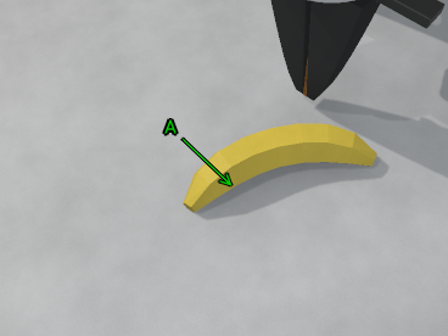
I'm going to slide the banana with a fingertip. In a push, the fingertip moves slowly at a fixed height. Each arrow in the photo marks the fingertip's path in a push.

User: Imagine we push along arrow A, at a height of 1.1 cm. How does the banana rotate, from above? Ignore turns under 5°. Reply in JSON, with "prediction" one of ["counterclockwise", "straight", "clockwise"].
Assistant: {"prediction": "counterclockwise"}
